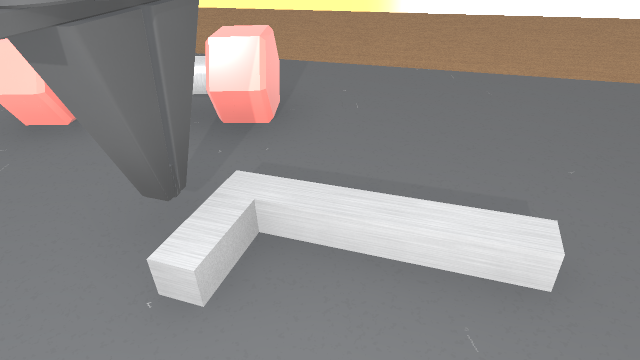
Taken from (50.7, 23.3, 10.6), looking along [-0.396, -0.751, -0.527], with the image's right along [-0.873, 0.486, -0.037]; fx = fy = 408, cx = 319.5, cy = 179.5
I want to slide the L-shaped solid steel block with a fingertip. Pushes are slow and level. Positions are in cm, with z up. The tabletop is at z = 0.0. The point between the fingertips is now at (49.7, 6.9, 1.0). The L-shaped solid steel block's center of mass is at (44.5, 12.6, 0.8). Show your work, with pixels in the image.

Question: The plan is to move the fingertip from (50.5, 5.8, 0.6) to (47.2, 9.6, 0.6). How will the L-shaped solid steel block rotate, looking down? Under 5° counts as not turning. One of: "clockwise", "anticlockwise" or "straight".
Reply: Center of mass: (333, 227)
Path: (143, 195) to (240, 214)
The line of the push goes through the center of mass.
That leaves almost no lever to turn it.
Answer: straight
